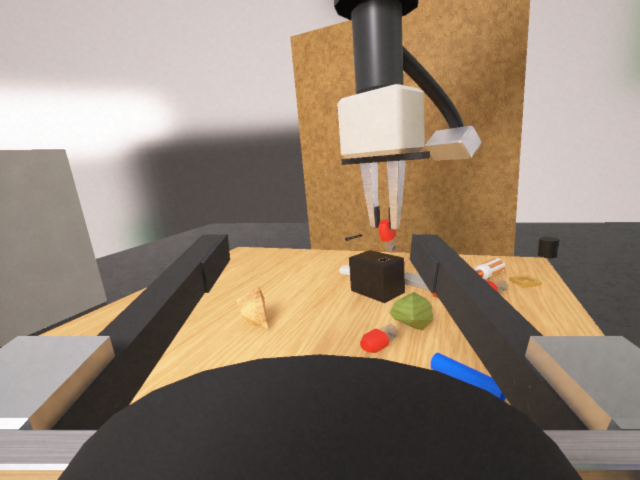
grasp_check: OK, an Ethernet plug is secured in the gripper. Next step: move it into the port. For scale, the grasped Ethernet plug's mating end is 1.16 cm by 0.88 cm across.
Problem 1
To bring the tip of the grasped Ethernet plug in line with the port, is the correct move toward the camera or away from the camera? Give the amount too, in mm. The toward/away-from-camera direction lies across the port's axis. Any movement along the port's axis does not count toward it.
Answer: Can't tell exactly from this view: probably between 3.0 mm away and 18.0 mm away. I'd look again from closer, or from another side.
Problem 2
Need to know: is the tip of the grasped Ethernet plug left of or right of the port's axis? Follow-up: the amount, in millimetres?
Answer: Right, 8.3 mm
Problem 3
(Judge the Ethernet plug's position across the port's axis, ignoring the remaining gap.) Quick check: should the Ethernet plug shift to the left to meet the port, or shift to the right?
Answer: It should shift to the left.
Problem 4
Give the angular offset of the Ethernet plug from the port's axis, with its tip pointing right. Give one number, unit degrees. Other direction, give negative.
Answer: 11
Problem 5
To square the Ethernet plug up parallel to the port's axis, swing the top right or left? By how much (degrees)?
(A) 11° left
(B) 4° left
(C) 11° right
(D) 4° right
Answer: C
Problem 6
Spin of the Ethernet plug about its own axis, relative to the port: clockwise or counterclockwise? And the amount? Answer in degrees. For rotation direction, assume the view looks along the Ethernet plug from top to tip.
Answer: Can't tell exactly from this view: probably between 22° clockwise and 20° counterclockwise. A closer look or another angle would help.
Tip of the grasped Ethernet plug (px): [391, 249]
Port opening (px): [384, 259]
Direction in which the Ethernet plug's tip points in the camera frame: [0.31, 0.86, 0.40]
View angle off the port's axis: 72°
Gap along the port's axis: 13.1 mm
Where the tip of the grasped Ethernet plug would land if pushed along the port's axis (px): [392, 261]
